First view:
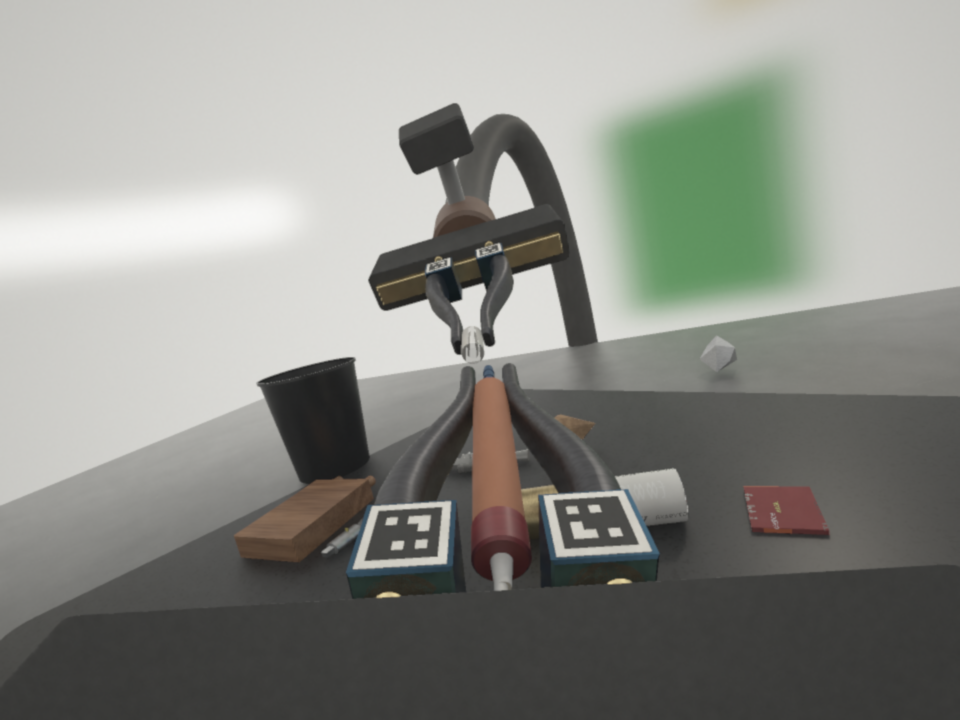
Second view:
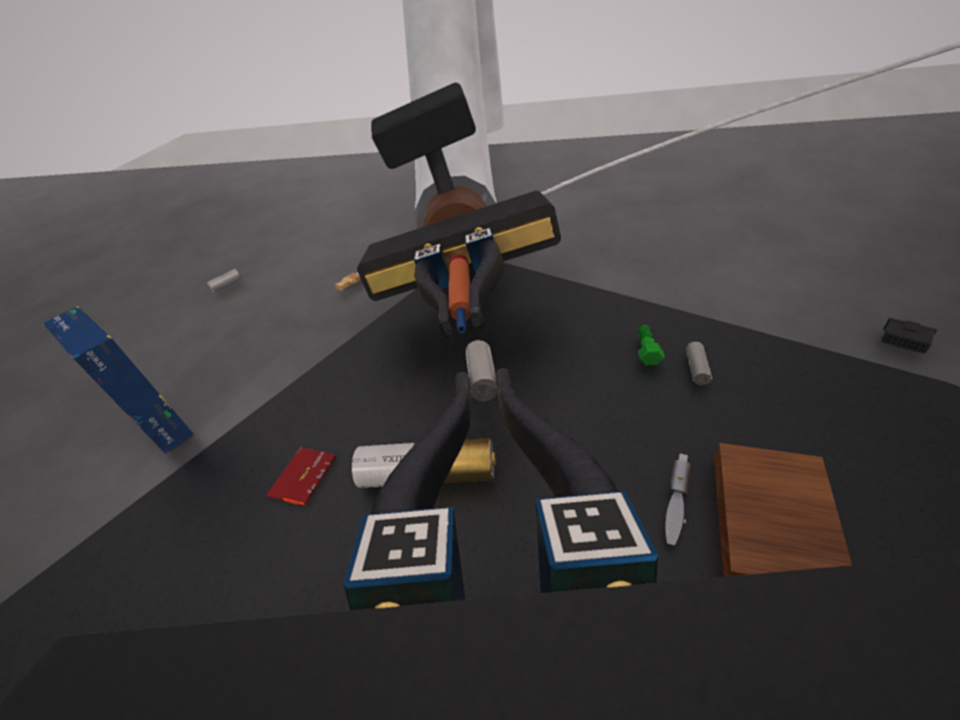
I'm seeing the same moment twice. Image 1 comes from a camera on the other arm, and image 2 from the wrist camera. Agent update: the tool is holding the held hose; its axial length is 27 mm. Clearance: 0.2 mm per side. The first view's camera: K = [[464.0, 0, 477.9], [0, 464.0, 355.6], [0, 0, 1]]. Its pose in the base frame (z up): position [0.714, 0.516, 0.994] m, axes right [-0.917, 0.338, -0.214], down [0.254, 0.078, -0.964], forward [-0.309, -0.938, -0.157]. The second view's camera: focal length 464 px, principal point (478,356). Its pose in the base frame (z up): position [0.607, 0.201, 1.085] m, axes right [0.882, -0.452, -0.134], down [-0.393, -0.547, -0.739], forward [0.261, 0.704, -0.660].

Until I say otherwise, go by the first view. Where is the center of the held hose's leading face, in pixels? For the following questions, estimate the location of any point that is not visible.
(473,353)

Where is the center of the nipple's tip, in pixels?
(488,368)

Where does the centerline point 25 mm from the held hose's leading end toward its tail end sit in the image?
(472,336)

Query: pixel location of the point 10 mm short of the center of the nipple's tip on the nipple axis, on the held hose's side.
(487,359)

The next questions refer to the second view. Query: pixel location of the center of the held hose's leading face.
(477,350)

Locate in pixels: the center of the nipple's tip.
(461,329)

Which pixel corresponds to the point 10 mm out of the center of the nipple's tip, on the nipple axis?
(462,339)

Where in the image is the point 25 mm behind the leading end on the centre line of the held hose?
(483,387)

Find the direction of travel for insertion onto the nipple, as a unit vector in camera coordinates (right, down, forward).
[-0.05, -0.49, 0.87]

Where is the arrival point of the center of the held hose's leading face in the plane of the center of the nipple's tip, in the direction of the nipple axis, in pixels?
(475,328)

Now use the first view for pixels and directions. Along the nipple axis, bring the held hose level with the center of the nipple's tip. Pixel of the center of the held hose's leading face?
(472,373)

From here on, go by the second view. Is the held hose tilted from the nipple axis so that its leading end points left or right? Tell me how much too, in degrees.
Left, 2 degrees

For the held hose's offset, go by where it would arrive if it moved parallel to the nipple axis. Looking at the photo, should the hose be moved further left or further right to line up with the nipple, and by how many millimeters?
Further left, 6.1 mm

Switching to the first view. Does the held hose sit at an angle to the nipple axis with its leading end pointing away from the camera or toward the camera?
Toward

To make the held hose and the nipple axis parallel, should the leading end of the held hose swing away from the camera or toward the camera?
Away
